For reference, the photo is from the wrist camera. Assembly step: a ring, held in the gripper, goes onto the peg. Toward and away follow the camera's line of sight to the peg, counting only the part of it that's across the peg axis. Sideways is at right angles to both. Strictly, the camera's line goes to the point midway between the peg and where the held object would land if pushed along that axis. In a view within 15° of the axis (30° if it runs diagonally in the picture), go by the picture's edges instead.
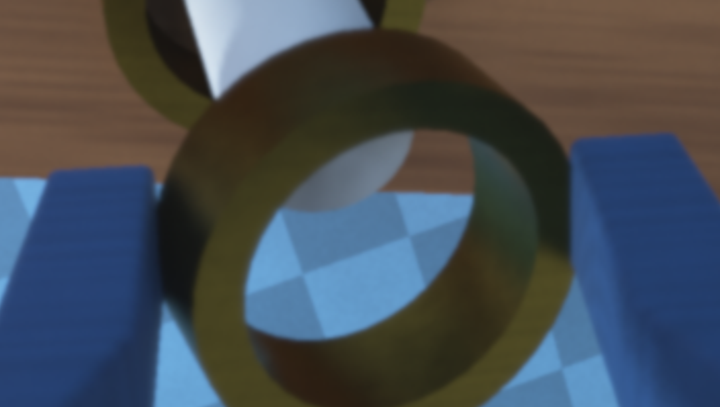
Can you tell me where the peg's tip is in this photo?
(323, 131)

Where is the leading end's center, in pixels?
(341, 209)

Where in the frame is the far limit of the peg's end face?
(353, 204)

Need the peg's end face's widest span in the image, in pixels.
186 px

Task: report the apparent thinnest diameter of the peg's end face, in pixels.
160 px

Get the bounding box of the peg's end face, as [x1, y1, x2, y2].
[231, 47, 413, 212]

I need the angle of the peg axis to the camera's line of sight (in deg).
31°

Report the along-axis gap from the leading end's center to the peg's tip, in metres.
0.0045 m

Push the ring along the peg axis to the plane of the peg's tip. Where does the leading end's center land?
(330, 182)

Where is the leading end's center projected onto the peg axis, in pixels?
(334, 157)

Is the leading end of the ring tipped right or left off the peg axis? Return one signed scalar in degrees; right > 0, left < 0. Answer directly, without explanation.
-11

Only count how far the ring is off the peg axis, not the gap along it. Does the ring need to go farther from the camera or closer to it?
Closer to the camera, by 5.0 mm.

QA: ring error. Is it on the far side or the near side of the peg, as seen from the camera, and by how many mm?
Far side, 5.0 mm
